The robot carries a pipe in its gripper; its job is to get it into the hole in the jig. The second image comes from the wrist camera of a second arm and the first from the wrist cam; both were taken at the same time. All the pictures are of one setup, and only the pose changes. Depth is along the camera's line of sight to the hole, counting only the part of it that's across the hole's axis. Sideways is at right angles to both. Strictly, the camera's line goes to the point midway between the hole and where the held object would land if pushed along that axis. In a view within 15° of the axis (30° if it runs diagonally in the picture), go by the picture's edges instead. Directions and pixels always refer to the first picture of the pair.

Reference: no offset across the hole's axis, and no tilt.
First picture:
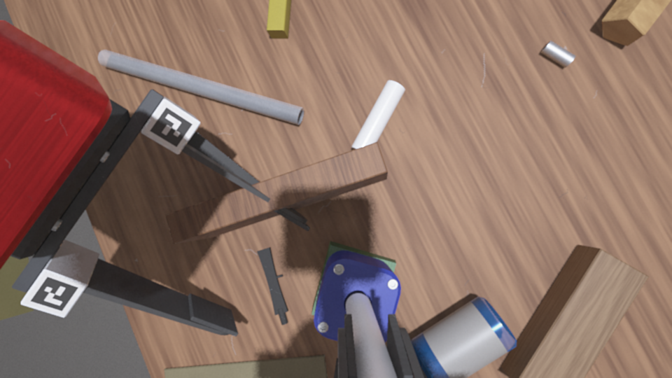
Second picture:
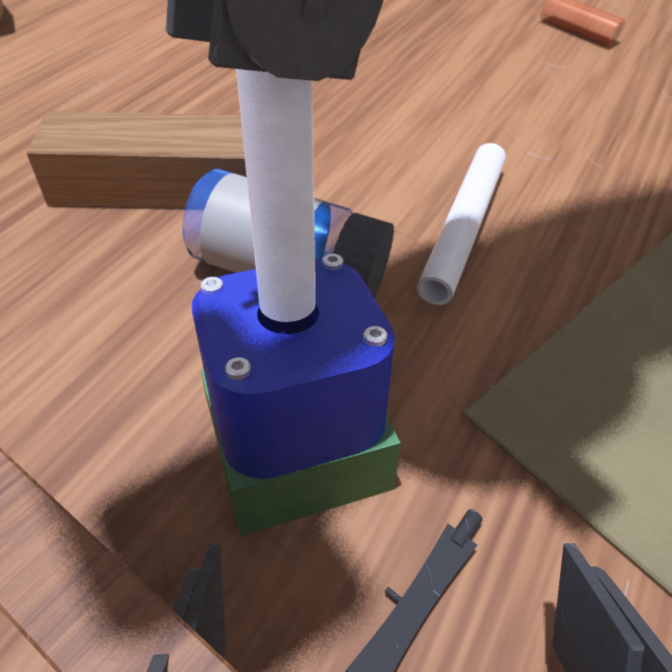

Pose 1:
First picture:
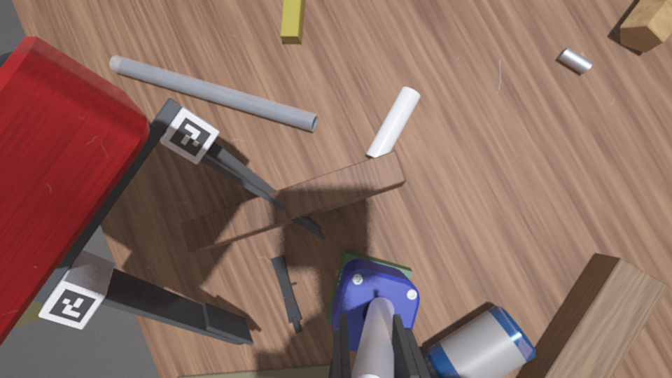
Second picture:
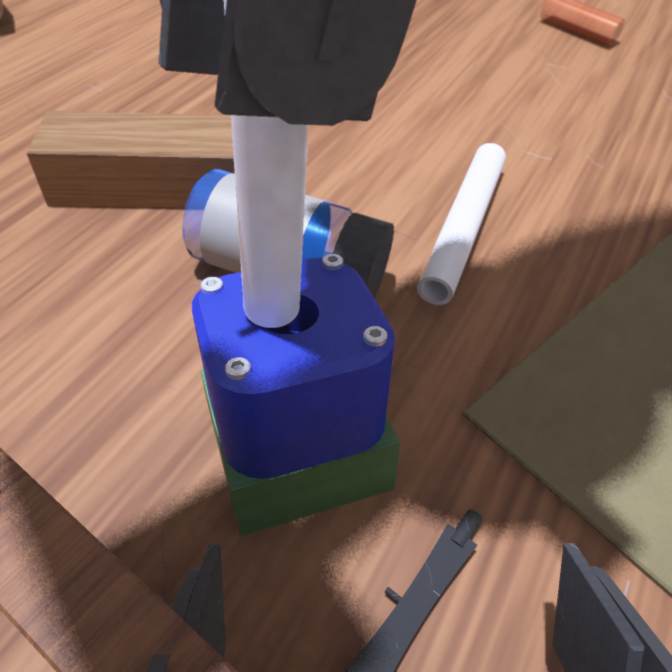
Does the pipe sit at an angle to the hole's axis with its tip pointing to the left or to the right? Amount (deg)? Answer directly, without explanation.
8 degrees right

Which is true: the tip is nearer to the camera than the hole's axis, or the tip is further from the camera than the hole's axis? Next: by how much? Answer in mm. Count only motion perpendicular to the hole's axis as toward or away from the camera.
1.8 mm nearer

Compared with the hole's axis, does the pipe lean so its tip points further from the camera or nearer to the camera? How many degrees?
5 degrees further
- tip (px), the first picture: [381, 309]
